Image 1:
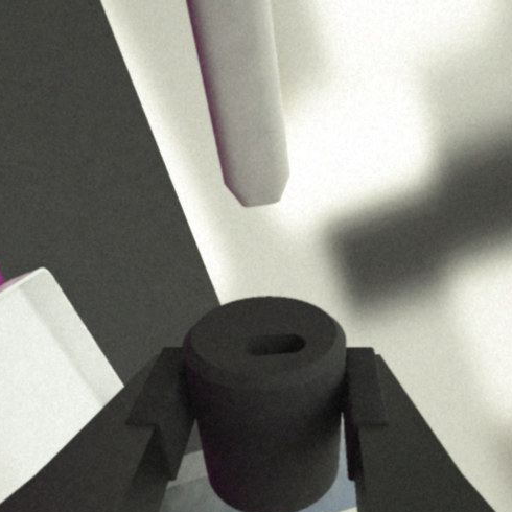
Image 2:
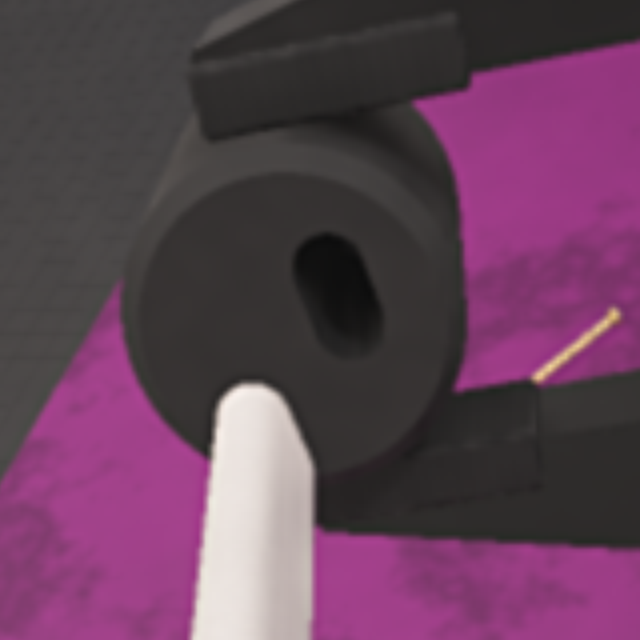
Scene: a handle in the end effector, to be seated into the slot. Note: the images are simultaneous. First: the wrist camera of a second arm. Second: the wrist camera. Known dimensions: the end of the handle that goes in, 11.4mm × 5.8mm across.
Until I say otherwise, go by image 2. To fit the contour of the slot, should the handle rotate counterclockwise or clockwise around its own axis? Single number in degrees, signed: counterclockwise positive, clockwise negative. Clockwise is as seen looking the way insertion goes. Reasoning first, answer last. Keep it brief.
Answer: Across its leading end, its midline runs from (250, 430) to (287, 417)
Matched to the slot, that would run from (250, 430) to (287, 417)
So it's rolled about 0°
Final answer: 0
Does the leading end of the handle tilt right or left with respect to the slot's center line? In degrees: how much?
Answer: left, 3 degrees
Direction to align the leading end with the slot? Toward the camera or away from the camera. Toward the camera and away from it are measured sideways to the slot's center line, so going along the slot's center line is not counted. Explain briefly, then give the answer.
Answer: Image 2: leading end at (268, 424), slot at (339, 297)
Image 1: leading end at (261, 202), slot at (274, 344)
Let g be the gap along the axis, d the offset away from image 2's camera, and s the offset to the right in image 2
s ≈ -4.6 mm
In image 2 it looks 11.1 mm out along the axis: 0.31 g + 0.95 d + 0.04 s = 11.1
In image 1 it looks 24.8 mm out along the axis: 0.83 g + 0.26 d - 0.49 s = 24.8
Solving: g = 26.1 mm, d = 3.4 mm
Final answer: toward
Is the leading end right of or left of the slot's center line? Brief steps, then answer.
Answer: Leading end at (268, 424), slot at (339, 297)
Gap along the axis ≈ 26.0 mm
Pushed straight in, it lands at (287, 323)
Its miss has a component of 47.5 px left
Scale that way ≈ 10.39 px/mm
Offset = 47.5 / 10.39 = 4.6 mm
Final answer: left
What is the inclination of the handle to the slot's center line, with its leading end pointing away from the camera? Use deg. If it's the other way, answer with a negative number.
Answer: -5
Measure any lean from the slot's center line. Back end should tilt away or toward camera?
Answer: toward
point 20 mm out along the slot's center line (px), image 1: (269, 248)
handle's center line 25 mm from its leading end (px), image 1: (232, 23)
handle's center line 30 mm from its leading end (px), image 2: (255, 617)
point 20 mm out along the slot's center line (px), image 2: (330, 370)
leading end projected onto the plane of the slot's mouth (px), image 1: (269, 329)
